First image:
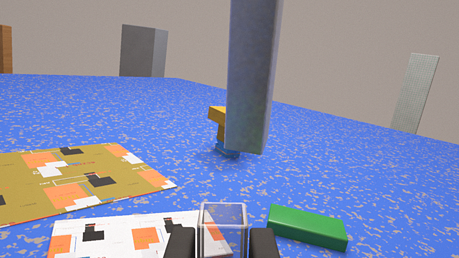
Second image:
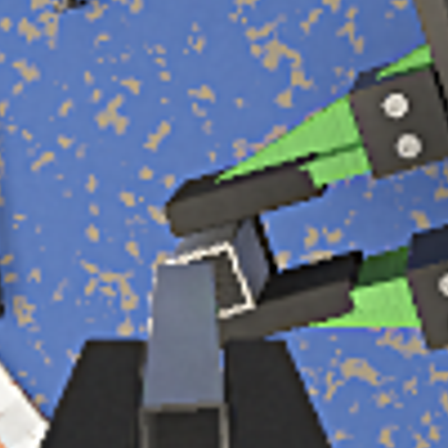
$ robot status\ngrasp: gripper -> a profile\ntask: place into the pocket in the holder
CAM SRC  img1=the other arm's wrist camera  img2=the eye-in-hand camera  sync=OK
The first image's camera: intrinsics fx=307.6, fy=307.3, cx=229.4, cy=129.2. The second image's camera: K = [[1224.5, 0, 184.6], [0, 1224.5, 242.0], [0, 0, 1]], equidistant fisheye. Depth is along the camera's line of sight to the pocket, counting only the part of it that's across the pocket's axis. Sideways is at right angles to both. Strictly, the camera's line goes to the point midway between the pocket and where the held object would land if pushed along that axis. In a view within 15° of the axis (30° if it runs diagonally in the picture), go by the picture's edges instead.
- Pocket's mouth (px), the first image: [222, 213]
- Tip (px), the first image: [246, 142]
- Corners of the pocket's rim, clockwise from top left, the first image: [204, 203], [241, 203], [244, 224], [201, 224]
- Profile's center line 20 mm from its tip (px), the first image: [252, 68]
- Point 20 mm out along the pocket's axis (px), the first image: [224, 147]
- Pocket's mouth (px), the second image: [209, 284]
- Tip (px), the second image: [185, 291]
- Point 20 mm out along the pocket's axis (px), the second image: [189, 320]
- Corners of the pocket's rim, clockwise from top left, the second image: [171, 265], [227, 248], [247, 304], [191, 319]
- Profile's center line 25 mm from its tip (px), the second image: [185, 329]
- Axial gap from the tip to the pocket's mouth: 22.1 mm
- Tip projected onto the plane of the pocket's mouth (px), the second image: [208, 253]
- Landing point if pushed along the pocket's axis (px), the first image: [243, 217]

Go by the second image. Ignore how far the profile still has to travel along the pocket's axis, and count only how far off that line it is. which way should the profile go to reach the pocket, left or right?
right

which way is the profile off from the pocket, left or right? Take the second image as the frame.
left

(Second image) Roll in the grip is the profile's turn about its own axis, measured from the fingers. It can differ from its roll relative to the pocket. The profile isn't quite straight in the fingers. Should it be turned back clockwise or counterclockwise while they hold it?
It should be turned back clockwise, 3.9 degrees.

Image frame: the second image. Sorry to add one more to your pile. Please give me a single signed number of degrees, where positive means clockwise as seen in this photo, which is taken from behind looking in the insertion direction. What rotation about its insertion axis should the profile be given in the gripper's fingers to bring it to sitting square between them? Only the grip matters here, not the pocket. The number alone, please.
3.9

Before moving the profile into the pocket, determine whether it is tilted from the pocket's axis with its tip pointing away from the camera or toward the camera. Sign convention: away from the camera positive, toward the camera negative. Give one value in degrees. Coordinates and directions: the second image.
10.3

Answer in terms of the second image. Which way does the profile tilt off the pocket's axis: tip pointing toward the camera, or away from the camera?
Away

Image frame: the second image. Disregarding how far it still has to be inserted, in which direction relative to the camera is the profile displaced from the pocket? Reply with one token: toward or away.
toward

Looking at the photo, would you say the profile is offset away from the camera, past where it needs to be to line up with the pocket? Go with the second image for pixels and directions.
No

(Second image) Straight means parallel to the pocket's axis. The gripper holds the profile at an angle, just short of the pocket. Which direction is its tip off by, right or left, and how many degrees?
Left, 7.4 degrees

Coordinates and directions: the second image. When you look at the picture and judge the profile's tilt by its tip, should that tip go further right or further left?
The tip should go further right.

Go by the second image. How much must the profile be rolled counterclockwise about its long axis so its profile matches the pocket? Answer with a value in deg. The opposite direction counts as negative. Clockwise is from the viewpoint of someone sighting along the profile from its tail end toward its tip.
15.5

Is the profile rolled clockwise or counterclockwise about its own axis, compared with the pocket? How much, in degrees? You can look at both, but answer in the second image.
15.5 degrees clockwise

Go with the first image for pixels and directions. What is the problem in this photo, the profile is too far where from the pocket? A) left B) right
B
